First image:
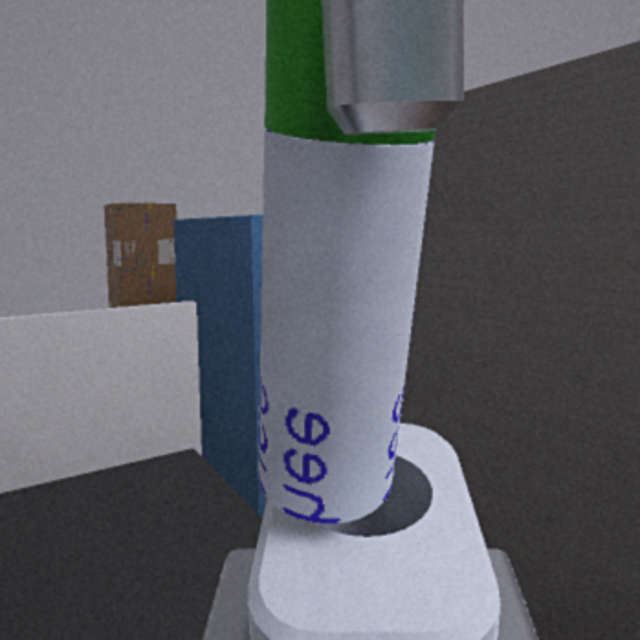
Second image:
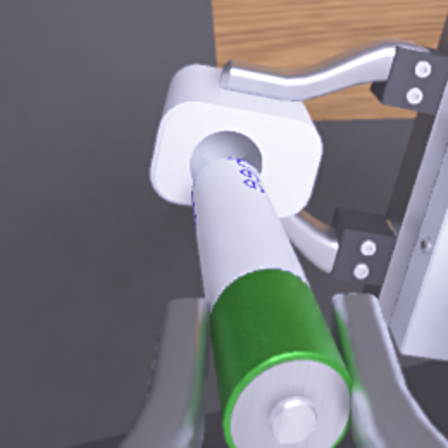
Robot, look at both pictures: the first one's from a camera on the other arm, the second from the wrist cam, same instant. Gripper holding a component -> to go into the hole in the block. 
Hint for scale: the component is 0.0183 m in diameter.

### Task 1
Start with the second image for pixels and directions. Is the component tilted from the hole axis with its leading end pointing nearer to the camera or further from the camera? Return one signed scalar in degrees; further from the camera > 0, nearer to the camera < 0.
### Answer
3
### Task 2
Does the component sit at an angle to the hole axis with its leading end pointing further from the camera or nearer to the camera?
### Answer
Further
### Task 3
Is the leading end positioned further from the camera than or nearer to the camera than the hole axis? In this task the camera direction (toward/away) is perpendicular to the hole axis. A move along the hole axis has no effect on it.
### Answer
Further
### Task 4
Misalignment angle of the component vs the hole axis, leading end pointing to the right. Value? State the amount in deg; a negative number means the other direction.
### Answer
-6
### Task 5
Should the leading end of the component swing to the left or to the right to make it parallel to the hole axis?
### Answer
Right
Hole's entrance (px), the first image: (365, 488)
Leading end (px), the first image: (325, 474)
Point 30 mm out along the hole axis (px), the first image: (367, 286)
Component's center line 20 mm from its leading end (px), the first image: (334, 346)
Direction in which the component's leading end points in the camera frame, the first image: [-0.07, 0.93, 0.35]
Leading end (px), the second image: (227, 191)
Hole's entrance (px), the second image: (226, 164)
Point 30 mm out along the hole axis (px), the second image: (230, 233)
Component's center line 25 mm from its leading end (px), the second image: (243, 246)
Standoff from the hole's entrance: 3.2 mm
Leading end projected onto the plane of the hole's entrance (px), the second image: (227, 184)
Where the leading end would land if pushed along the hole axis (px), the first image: (326, 494)
